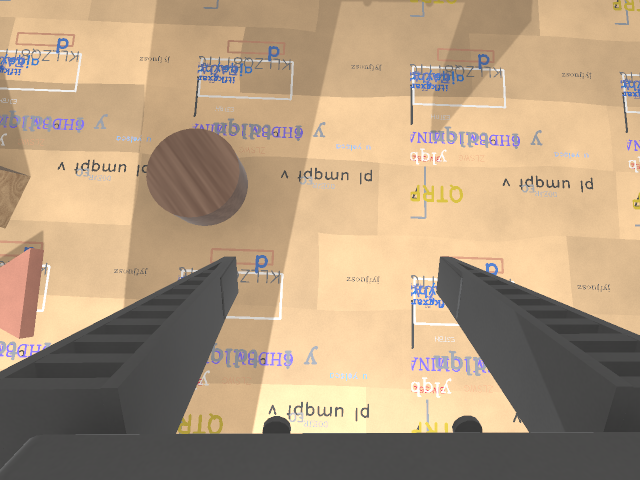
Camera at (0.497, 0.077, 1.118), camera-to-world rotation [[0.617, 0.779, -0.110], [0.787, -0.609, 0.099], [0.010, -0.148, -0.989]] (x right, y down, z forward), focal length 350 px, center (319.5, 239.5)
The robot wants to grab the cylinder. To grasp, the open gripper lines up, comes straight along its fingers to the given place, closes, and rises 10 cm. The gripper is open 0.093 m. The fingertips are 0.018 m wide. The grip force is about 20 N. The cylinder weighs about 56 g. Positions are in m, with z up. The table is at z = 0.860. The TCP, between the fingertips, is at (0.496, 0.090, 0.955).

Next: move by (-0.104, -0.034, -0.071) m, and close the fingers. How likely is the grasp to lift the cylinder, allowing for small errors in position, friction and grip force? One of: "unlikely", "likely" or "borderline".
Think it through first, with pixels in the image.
Open fingertips: (130, 190) and (266, 190)
Their height above the table: 0.024 m
Way in: clear.
The fingers overlap it by 0.011 m from their tips.
Width at the pads: 0.061 m
Once gripped, the pads press on it about 5° from head-on.
Weight: about 56 g
Center of mass: (200, 179)
The pads can hold that.
Answer: likely
